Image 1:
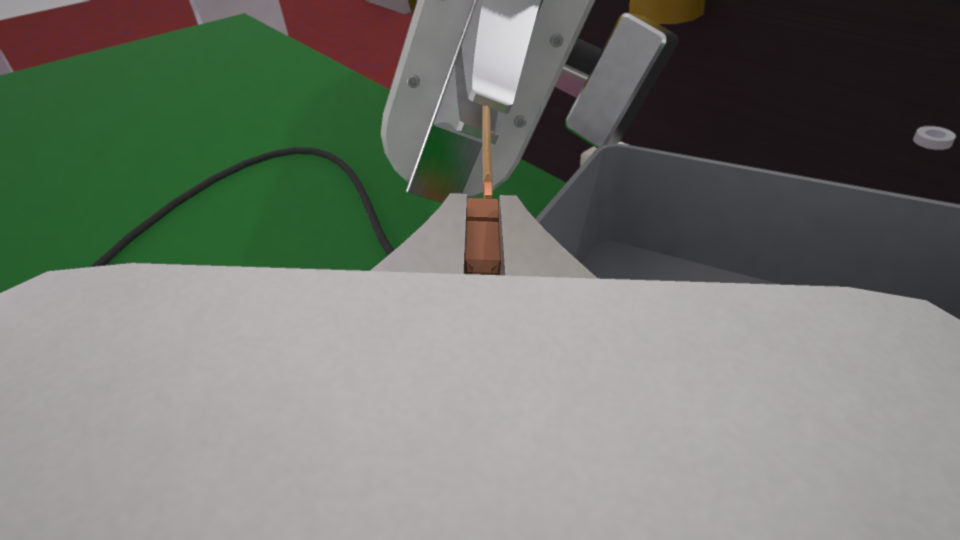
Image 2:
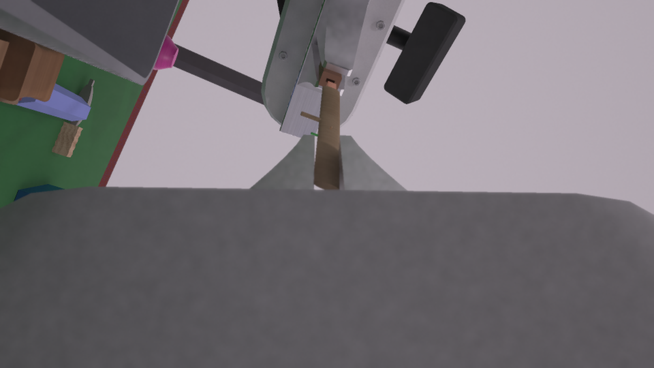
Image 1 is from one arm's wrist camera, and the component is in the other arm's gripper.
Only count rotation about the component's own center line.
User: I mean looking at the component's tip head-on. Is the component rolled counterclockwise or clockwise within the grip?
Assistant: counterclockwise
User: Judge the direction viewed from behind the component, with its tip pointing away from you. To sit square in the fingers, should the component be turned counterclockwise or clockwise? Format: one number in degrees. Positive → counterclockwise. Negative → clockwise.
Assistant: 20
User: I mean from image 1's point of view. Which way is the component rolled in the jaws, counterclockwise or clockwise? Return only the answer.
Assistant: counterclockwise
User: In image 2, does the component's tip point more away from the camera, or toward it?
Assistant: away
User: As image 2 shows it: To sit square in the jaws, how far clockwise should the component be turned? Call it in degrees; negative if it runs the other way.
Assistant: -20
